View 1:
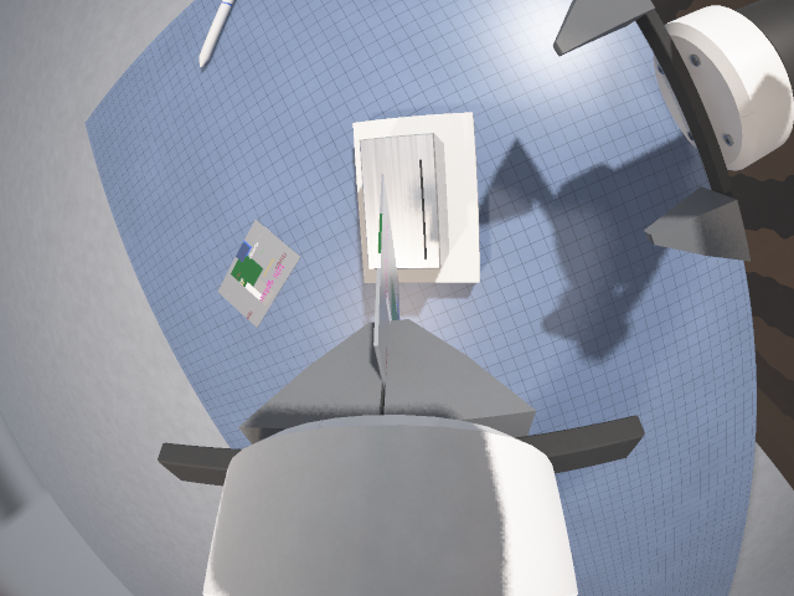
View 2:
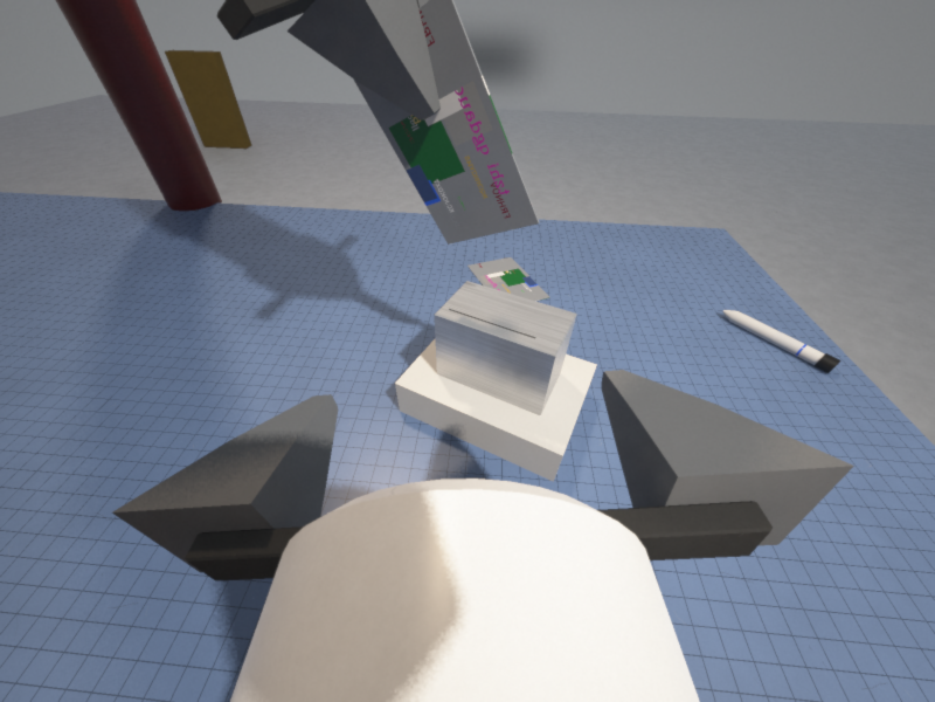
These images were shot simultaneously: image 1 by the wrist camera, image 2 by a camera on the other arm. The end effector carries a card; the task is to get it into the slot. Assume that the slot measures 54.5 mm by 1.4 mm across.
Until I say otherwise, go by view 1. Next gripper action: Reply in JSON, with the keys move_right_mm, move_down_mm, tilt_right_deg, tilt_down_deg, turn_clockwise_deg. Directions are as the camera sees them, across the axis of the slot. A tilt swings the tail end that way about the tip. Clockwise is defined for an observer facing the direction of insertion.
{"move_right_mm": 5.8, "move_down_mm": -6.9, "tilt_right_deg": -13, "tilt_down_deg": -25, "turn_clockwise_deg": 0}
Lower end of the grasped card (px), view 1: (391, 233)
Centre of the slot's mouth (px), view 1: (423, 210)
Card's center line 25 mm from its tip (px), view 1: (391, 268)
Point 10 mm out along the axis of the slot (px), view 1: (420, 211)
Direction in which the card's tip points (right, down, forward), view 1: [0.00, -0.64, 0.77]
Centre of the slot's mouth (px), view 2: (490, 322)
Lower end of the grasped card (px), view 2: (489, 234)
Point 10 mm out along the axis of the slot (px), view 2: (491, 308)
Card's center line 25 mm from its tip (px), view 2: (466, 187)
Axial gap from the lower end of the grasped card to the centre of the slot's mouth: 48.9 mm
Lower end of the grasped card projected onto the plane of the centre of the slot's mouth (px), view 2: (484, 313)
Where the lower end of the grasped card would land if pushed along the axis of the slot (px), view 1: (412, 222)
